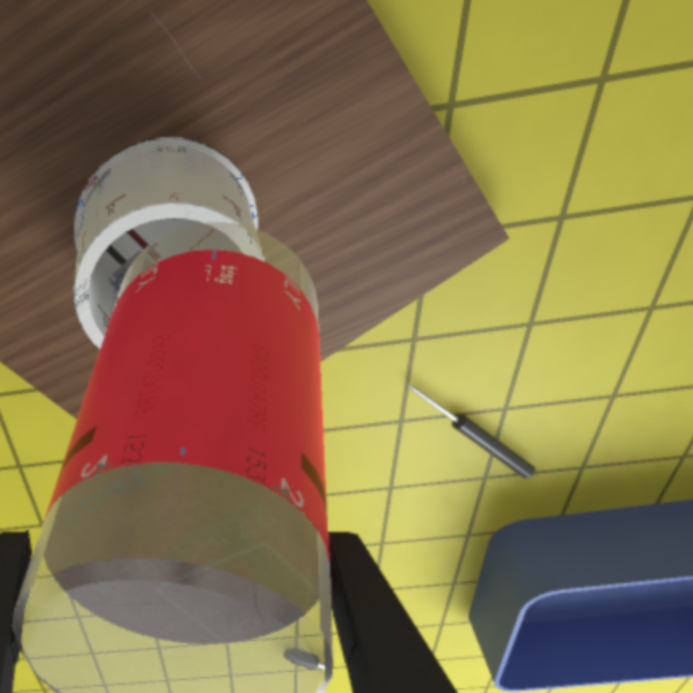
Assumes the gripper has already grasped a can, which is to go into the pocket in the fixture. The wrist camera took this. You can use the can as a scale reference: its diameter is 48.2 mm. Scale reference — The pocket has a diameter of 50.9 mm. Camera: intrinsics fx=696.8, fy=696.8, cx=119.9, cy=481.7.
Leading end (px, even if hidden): [215, 312]
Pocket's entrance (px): [170, 297]
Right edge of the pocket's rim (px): [252, 285]
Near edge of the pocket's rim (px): [159, 219]
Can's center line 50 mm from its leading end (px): [196, 450]
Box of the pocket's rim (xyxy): [88, 218, 252, 363]
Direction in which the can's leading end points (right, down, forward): [0.17, -0.71, 0.68]
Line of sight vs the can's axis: 32°
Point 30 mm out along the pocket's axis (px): [174, 354]
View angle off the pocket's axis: 32°
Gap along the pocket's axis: 42 mm
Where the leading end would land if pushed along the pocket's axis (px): [202, 231]
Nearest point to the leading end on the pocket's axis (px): [176, 382]
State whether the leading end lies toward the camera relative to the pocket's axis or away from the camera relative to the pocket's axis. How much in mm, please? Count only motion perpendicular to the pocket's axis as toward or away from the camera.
Toward, 20 mm
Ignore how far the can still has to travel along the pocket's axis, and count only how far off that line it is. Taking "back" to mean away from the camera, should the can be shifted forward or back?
back
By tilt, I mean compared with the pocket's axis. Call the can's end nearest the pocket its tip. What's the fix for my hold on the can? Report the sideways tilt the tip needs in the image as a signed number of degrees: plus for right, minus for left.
-9°
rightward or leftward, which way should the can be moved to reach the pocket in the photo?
leftward
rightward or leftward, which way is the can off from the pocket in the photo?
rightward
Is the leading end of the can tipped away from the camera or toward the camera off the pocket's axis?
Away
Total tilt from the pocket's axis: 9°
